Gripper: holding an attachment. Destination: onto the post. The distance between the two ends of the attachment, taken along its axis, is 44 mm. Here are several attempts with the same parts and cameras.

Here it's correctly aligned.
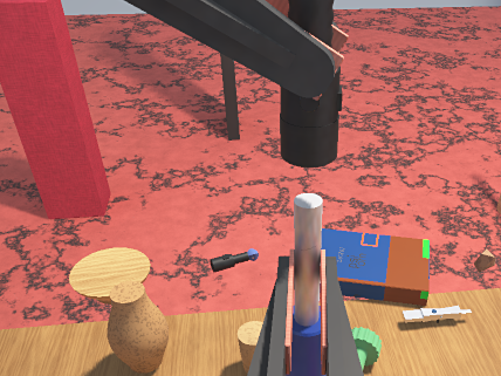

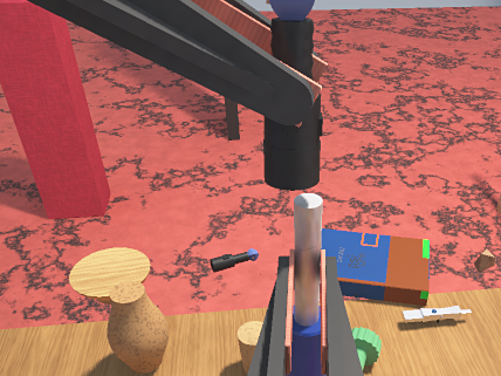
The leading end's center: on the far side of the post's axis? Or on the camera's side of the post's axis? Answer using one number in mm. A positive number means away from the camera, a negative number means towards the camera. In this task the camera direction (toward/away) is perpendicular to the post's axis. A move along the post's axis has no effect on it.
-0.4

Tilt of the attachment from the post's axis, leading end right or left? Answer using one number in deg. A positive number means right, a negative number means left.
0

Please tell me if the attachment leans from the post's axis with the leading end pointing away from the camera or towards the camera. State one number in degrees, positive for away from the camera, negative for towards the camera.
-9

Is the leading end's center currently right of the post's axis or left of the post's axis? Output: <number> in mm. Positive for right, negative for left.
-3.8

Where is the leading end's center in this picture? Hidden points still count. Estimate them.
(291, 180)

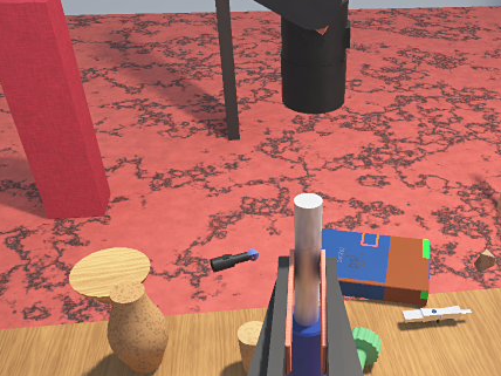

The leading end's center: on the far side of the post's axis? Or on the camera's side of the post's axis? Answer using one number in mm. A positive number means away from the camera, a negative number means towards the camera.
-3.6

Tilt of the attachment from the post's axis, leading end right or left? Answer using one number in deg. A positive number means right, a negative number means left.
0

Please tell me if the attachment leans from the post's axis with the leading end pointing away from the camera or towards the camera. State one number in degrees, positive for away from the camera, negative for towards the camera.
3

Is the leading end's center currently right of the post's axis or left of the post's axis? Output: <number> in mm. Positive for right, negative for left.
0.7

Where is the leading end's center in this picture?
(313, 100)

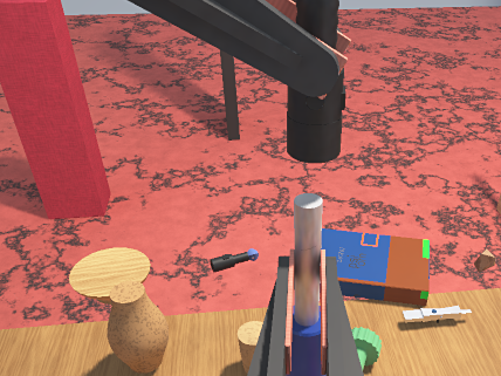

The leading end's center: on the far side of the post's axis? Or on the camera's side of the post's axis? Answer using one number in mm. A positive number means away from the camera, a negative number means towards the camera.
7.2

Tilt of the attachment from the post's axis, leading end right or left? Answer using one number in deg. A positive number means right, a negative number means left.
0

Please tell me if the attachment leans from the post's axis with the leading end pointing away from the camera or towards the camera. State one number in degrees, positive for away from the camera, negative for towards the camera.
-1

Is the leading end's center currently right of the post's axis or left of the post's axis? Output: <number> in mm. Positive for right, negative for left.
1.1

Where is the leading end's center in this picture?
(313, 151)

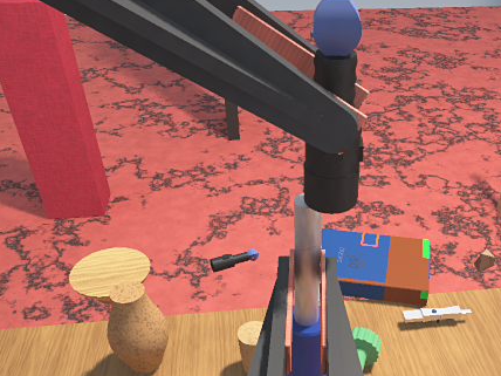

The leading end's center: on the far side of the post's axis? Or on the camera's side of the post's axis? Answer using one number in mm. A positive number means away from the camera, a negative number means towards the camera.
-0.4

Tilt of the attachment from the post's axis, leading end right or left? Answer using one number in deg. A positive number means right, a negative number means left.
1

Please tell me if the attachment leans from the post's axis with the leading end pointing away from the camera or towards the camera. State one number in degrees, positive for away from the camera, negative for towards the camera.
0

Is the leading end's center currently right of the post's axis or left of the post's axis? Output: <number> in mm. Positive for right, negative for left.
5.3

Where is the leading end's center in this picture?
(330, 199)

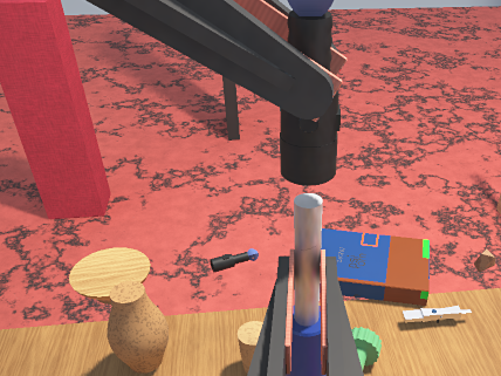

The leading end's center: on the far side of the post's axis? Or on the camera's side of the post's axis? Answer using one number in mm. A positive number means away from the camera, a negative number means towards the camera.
0.1

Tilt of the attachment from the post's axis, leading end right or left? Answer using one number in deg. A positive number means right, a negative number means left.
0

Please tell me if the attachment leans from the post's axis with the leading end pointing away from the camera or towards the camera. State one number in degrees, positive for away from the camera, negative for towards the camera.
0

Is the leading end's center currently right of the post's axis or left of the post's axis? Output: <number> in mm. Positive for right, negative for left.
-0.1

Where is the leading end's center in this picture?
(308, 172)
